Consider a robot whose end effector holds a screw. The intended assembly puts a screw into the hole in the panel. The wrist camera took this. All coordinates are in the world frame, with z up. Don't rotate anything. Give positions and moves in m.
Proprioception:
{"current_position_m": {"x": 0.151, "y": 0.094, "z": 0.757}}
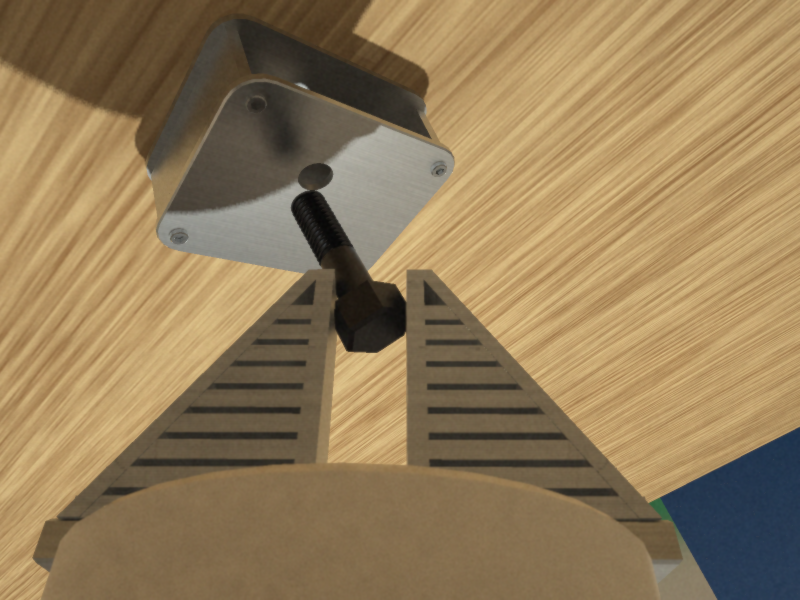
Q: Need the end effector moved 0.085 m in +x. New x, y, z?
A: {"x": 0.236, "y": 0.094, "z": 0.757}
